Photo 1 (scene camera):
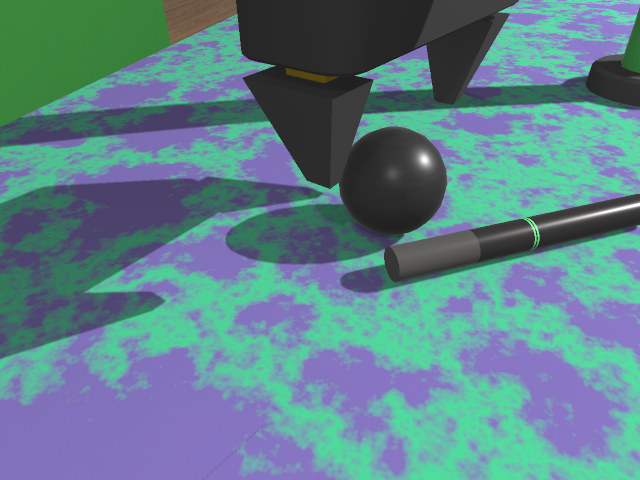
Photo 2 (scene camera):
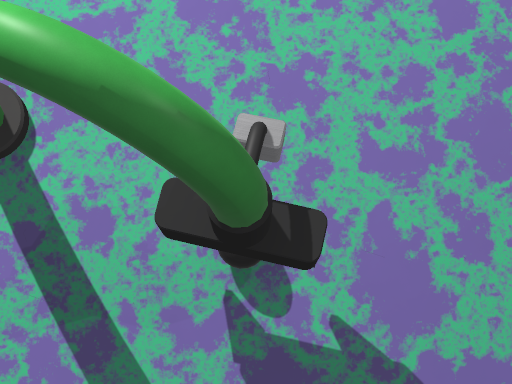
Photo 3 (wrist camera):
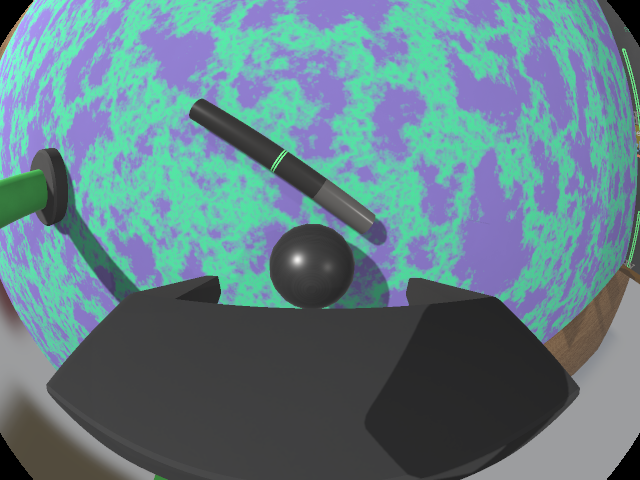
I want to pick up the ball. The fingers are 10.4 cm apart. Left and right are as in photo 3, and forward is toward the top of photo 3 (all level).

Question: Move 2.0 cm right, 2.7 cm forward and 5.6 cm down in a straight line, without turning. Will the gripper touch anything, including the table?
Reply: Yes.
